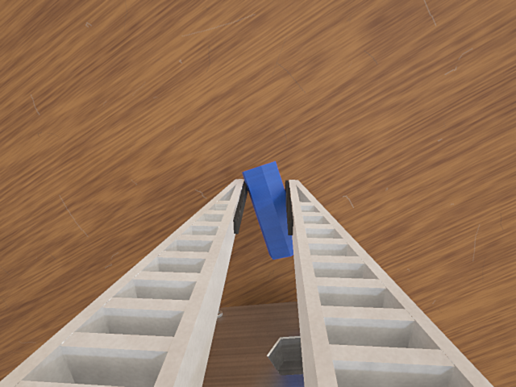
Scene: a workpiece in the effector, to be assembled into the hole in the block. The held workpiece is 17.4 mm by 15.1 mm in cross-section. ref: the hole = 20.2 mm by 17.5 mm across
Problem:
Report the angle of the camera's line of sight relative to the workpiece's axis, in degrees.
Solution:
73
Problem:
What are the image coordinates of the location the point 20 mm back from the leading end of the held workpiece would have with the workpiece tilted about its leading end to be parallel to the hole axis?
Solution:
(280, 211)
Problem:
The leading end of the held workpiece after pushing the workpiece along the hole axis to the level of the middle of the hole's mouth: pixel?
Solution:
(293, 304)
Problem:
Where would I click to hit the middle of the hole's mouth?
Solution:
(293, 354)
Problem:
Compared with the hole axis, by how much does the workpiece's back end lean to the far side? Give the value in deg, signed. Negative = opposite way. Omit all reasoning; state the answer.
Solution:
+10
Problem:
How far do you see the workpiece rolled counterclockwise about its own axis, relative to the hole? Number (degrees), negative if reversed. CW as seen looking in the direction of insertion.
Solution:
-15
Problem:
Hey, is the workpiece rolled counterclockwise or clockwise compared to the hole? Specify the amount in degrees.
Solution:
15° clockwise
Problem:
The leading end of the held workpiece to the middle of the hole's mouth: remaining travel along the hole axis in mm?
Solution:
28.9 mm
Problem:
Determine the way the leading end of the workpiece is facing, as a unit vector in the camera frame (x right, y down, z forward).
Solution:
[0.31, 0.95, 0.07]
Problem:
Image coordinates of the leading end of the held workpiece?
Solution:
(286, 251)
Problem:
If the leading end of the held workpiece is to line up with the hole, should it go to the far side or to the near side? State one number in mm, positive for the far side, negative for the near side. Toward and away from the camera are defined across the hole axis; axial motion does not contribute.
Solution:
-30.1
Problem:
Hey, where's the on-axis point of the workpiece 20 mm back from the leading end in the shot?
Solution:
(272, 211)
